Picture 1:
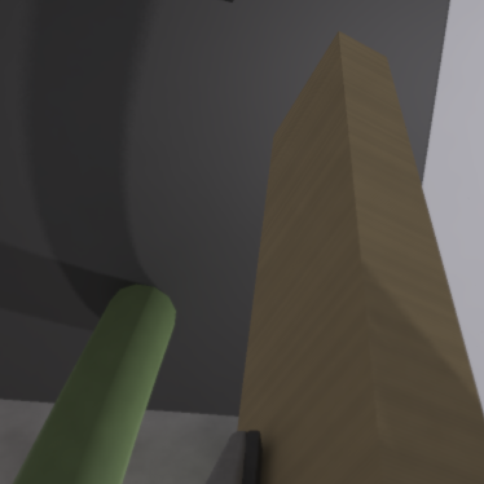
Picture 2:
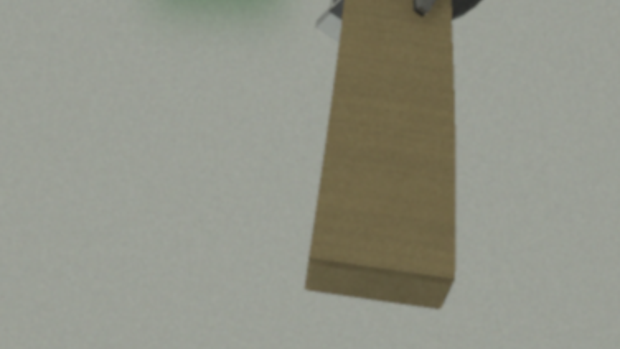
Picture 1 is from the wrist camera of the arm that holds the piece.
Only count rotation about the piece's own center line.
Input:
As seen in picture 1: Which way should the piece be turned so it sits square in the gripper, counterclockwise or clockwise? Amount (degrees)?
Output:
32° counterclockwise
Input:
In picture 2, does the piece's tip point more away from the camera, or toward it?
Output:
Toward
